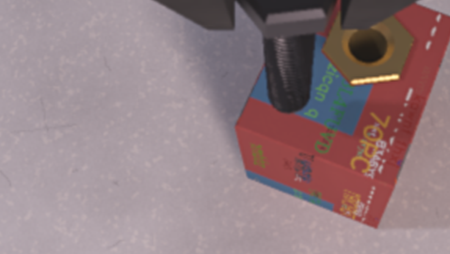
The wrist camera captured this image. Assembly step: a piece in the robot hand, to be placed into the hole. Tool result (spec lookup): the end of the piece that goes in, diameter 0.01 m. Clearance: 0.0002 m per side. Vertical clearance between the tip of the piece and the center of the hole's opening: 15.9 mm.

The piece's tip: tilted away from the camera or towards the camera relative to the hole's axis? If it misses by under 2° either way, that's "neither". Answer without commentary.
away
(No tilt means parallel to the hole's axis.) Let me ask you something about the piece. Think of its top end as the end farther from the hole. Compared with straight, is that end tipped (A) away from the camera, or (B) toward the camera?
B
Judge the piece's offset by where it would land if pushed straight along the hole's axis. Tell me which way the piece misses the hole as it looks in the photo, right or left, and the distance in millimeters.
Left, 18.3 millimeters
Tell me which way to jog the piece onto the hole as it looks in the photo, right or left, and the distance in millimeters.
Right, 18.3 millimeters
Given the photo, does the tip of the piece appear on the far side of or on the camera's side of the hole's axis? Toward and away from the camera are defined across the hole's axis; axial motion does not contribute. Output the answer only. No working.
camera's side
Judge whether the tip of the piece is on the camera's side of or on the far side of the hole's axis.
camera's side
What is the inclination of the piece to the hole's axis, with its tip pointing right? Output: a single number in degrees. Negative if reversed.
-1
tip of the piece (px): (289, 94)
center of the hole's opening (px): (368, 42)
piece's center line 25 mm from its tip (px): (289, 59)
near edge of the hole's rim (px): (367, 60)
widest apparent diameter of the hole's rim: 40 px
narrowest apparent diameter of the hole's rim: 35 px
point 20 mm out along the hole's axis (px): (374, 5)
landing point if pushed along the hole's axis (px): (290, 118)
